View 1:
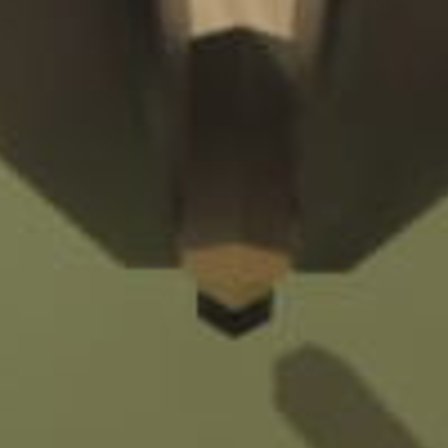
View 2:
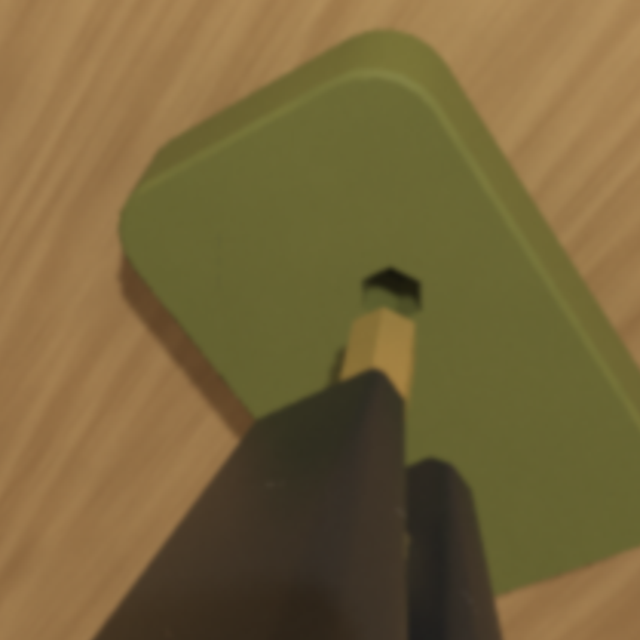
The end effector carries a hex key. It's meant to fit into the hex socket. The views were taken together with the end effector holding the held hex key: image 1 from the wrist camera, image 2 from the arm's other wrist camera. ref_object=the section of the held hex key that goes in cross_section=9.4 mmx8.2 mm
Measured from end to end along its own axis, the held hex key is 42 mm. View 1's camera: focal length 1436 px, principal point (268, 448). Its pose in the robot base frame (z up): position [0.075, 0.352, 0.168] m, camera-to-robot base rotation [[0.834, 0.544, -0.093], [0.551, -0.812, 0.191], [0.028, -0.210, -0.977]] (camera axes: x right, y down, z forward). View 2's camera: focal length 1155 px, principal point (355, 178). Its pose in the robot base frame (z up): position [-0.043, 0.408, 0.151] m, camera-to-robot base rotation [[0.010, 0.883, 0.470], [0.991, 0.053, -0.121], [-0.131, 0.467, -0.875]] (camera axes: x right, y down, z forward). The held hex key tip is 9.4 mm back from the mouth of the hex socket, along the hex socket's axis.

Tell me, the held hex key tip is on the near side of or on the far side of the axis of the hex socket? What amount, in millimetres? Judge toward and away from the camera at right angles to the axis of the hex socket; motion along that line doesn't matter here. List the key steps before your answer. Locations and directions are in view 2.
View 2: leading end at (385, 333), hex socket at (391, 295)
View 1: leading end at (235, 269), hex socket at (235, 297)
Let g be the gap along the axis, d the offset away from view 2's camera, and s the offset to the right in view 2
s ≈ 0.1 mm
In view 2 it looks 5.2 mm out along the axis: 0.56 g + 0.83 d = 5.2
In view 1 it looks 3.0 mm out along the axis: 0.31 g - 0.63 d + 0.71 s = 3.0
Solving: g = 9.4 mm, d = 0.0 mm
Answer: 0.0 mm
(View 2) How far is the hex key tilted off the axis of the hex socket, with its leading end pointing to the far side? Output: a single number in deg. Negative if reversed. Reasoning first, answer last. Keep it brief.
If it were straight, the hex key would be seen about 36° from end-on
It's seen about 36° from end-on
Its rear end leans 36 - 36 = 0°
Answer: 0
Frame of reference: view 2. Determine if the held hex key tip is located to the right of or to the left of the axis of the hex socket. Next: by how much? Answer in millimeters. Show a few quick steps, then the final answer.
Leading end at (385, 333), hex socket at (391, 295)
Gap along the axis ≈ 9.4 mm
Pushed straight in, it lands at (392, 294)
Its miss has a component of 0.4 px right
Scale that way ≈ 7.09 px/mm
Offset = 0.4 / 7.09 = 0.1 mm
Answer: 0.1 mm right
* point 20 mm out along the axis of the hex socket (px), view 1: (236, 233)
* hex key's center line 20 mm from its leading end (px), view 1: (237, 194)
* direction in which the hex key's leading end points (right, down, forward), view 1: [-0.03, 0.22, 0.98]
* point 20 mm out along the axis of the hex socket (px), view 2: (375, 383)
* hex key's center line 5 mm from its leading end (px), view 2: (381, 356)
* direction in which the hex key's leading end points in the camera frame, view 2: [0.12, -0.47, 0.88]
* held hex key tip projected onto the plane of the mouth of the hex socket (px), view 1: (235, 297)
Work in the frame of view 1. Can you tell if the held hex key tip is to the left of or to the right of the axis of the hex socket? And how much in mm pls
0.0 mm
